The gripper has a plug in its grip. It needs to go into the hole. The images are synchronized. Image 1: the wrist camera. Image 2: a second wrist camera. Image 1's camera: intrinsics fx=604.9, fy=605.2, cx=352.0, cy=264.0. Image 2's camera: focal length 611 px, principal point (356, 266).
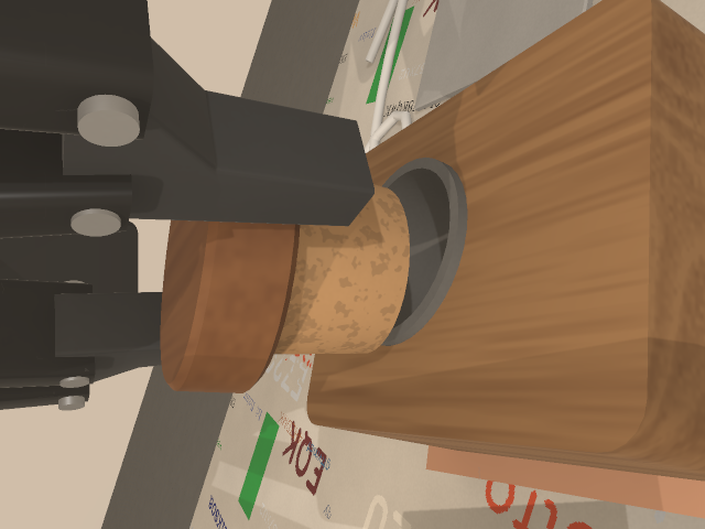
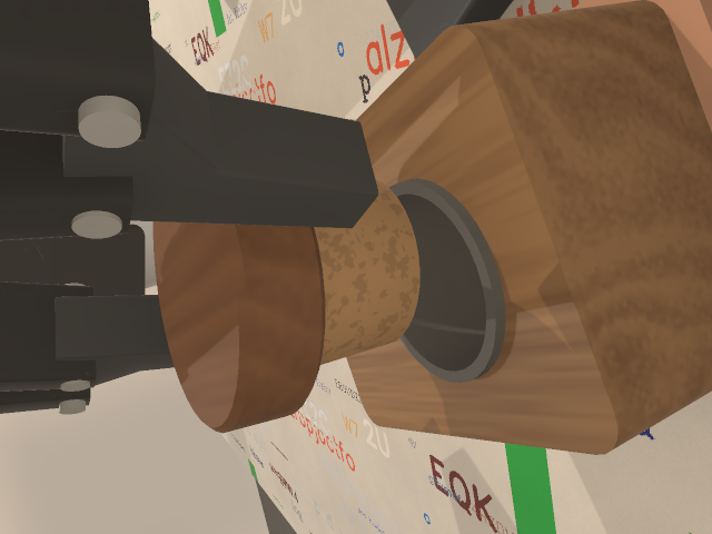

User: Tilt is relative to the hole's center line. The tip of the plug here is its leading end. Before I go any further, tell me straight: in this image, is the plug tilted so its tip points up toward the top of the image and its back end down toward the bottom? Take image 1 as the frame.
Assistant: Yes

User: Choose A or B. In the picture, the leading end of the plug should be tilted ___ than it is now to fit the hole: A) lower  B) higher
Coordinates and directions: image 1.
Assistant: A

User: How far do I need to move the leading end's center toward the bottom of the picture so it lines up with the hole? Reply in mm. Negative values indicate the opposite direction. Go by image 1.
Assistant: -5.0

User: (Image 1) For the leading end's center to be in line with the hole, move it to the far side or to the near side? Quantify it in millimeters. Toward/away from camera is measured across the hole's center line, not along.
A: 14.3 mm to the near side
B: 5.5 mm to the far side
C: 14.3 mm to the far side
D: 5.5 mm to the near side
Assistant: B
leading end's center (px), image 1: (368, 269)
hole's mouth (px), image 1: (395, 248)
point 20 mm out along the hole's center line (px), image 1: (298, 215)
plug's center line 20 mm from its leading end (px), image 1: (255, 255)
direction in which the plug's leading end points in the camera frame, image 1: [0.91, 0.12, 0.40]
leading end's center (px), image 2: (369, 261)
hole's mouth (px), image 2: (424, 283)
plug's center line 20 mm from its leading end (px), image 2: (260, 276)
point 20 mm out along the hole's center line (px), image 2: (321, 320)
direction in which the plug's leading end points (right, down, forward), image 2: [0.86, -0.12, 0.50]
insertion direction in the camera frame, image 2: [0.86, -0.28, 0.43]
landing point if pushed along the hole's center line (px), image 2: (402, 251)
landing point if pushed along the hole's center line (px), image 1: (400, 280)
